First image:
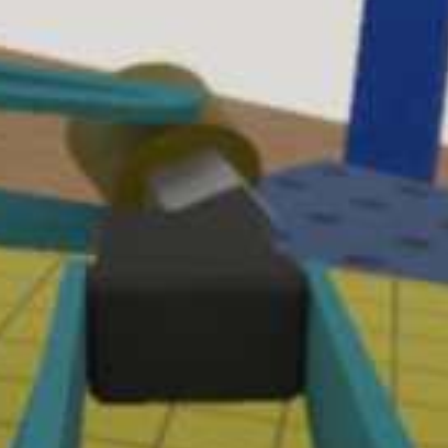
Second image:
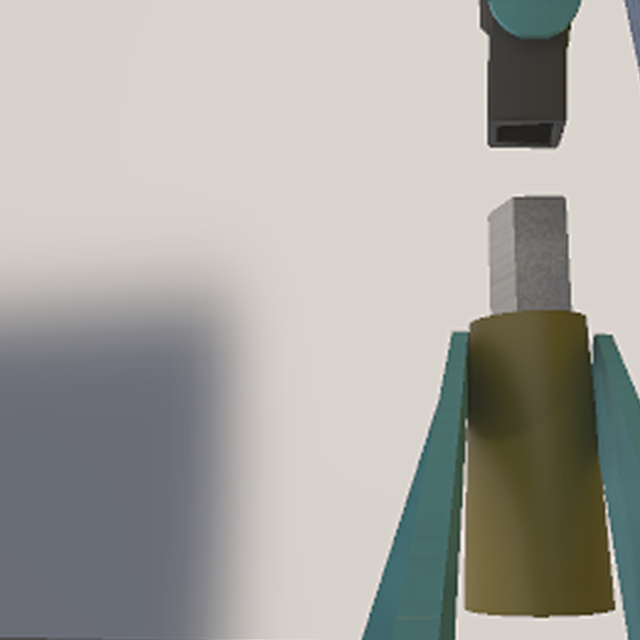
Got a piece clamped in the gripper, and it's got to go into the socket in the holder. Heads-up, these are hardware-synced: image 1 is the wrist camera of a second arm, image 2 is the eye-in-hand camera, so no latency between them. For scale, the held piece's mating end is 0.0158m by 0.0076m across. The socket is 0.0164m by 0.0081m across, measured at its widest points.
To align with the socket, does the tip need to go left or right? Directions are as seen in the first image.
left

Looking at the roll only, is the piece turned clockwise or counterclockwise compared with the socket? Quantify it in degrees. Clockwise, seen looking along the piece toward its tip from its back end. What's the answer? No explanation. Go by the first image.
21° clockwise

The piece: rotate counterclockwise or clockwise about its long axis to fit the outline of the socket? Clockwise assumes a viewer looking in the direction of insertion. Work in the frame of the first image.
counterclockwise

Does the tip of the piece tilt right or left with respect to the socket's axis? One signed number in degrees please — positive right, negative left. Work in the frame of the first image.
+7

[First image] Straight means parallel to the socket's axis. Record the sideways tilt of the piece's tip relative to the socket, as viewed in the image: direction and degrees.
Right, 7°
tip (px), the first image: (215, 222)
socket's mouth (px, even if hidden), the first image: (177, 251)
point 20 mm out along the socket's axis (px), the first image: (165, 199)
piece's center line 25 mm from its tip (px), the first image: (178, 172)
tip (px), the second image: (522, 206)
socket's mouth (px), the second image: (525, 135)
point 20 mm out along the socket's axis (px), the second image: (524, 267)
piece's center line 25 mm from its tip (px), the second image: (528, 369)
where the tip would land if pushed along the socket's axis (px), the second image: (522, 143)
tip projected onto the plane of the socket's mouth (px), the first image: (224, 249)
